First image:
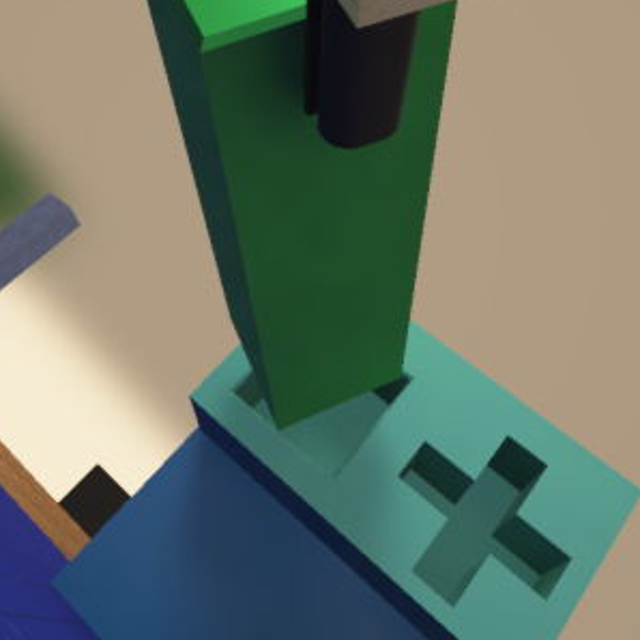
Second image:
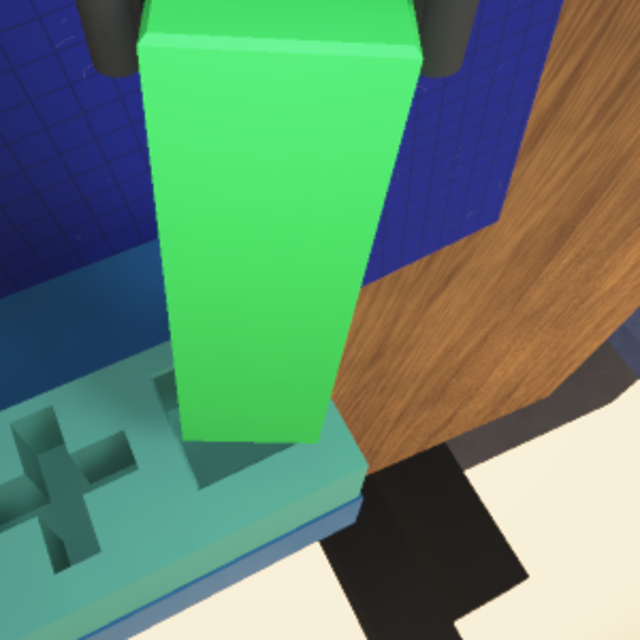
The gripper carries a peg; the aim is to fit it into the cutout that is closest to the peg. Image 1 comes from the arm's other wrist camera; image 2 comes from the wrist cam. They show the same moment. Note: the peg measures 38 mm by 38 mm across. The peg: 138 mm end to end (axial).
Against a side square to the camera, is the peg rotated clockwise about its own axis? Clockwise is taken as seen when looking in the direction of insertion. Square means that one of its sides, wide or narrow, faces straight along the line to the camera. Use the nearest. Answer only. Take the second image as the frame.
No
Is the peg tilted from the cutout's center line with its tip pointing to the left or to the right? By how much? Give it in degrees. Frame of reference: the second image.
4° left
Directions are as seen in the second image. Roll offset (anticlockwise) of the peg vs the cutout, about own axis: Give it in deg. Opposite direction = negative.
-26
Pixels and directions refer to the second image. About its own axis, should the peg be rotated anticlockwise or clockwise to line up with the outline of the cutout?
Anticlockwise
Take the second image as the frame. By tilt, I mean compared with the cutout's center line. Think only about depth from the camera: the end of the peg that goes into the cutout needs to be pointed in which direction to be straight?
Away from the camera
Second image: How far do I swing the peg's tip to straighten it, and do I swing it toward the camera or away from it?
2°, away from the camera
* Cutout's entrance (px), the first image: (322, 385)
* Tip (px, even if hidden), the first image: (313, 348)
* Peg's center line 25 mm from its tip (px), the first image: (310, 307)
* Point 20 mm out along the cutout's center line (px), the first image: (325, 359)
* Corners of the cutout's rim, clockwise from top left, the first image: (314, 304), (411, 379), (331, 477), (233, 391)
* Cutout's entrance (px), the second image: (232, 403)
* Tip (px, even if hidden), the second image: (251, 382)
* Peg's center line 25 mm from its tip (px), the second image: (254, 341)
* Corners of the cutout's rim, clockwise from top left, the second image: (152, 377), (262, 329), (316, 431), (199, 486)
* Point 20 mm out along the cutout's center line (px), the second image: (229, 377)
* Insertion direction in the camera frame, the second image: [0.00, 0.55, 0.83]
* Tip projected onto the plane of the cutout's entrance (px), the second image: (253, 401)
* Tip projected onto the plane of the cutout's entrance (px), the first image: (312, 367)
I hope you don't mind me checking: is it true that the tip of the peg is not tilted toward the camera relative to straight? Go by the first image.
No
